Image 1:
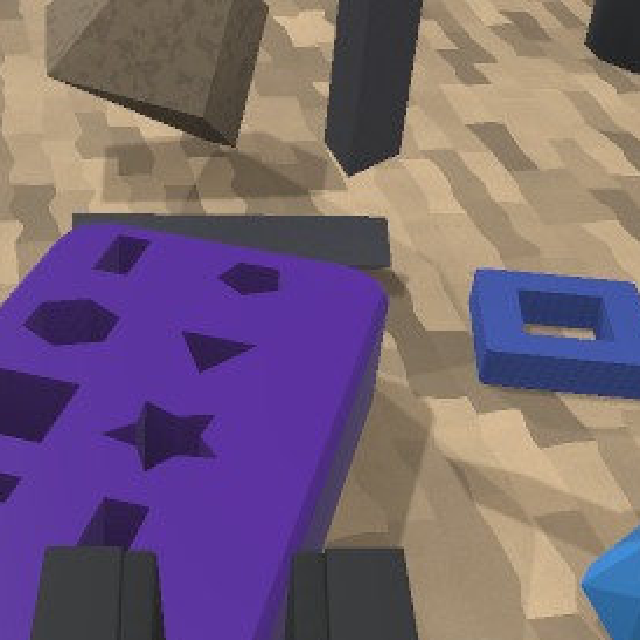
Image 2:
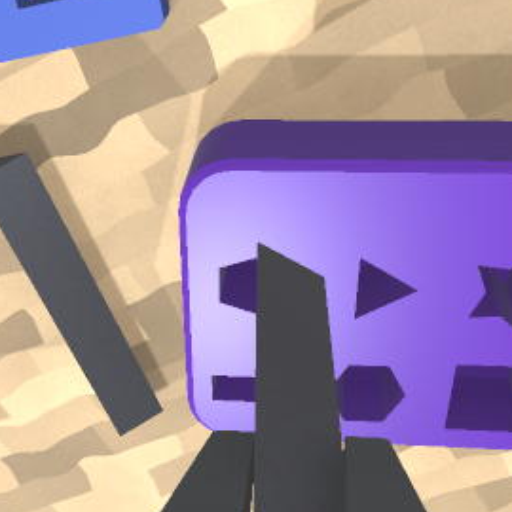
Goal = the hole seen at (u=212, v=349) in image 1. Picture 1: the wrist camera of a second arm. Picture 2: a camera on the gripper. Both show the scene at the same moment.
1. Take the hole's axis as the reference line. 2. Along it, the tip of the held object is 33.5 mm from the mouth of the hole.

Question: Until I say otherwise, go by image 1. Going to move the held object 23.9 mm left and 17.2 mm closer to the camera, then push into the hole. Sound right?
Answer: Not yet. Tilt the held object's tail end 3 deg farther from the camera, pivoting on its tip. Then make that move, and slide it straight in.
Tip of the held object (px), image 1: (357, 157)
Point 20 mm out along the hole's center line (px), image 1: (218, 255)
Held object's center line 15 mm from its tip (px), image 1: (367, 77)
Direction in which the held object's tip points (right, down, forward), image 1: [-0.03, 0.70, 0.71]
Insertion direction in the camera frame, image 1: [-0.05, 0.74, 0.67]
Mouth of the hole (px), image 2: (377, 289)
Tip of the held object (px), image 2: (279, 277)
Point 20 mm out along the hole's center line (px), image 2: (380, 335)
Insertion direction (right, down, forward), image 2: [0.13, -0.65, 0.75]
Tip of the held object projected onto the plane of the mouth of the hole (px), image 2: (287, 204)
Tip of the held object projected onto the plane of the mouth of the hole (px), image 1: (335, 316)
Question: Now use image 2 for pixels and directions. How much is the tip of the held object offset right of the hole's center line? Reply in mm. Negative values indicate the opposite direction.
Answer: -20.2
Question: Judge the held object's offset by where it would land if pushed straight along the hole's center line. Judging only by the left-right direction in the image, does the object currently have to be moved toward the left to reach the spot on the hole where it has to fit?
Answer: No
